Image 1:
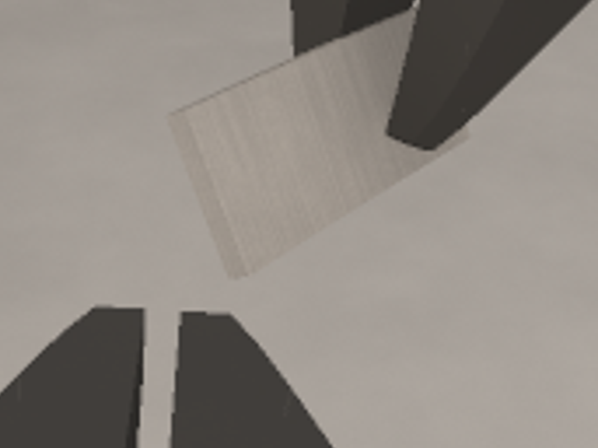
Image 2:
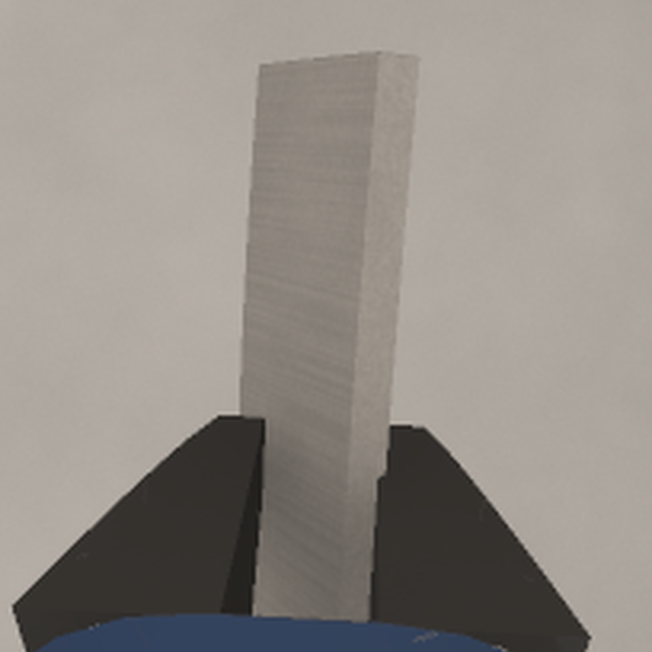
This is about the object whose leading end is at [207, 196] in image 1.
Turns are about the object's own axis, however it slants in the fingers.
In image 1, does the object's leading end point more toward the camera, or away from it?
Toward

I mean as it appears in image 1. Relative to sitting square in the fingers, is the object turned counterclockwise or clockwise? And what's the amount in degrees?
Counterclockwise, 31.2 deg

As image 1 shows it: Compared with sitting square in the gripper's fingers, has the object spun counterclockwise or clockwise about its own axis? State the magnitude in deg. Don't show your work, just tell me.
Counterclockwise, 31.2 deg
